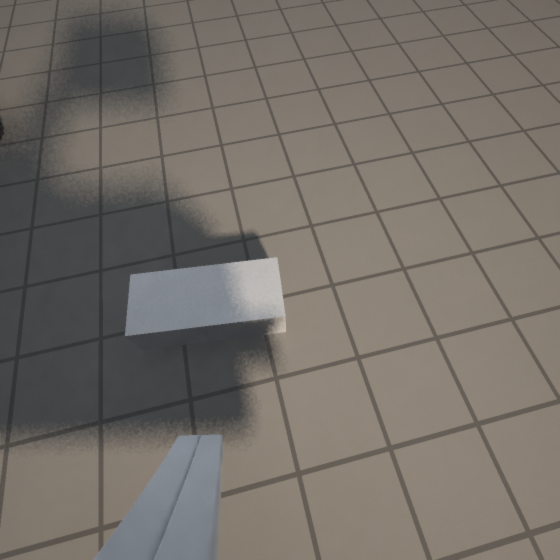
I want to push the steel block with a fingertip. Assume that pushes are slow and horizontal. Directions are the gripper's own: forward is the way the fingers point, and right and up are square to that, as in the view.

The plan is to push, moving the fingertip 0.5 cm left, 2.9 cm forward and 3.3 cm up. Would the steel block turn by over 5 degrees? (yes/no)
yes

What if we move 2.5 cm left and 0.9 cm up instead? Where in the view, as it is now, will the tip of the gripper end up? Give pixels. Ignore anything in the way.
[116, 416]
